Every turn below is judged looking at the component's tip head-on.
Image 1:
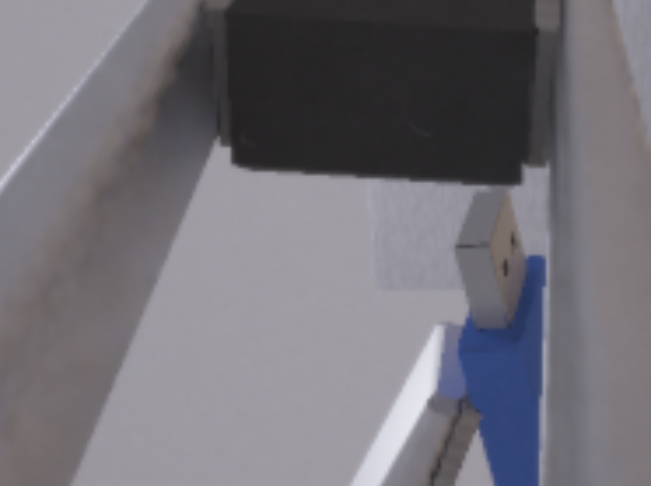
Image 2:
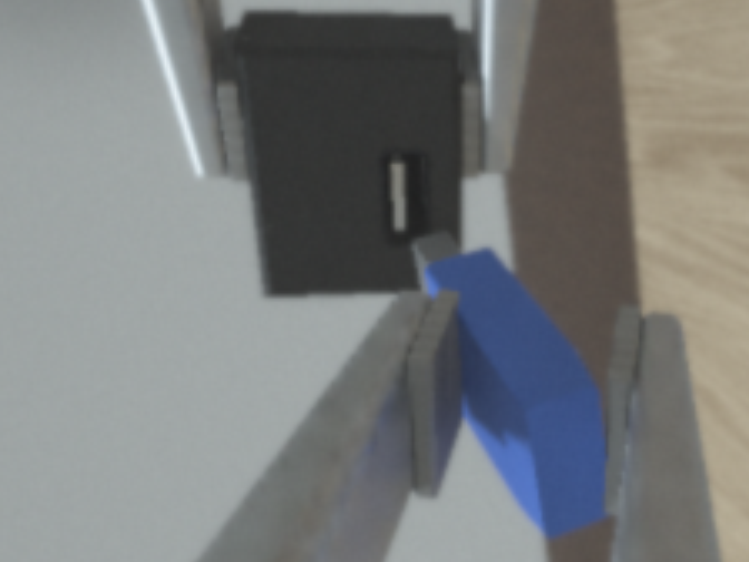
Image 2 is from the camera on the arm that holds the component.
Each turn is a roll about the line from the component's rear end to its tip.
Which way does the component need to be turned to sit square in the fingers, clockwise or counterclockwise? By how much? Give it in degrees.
8° counterclockwise
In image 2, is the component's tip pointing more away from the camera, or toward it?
away
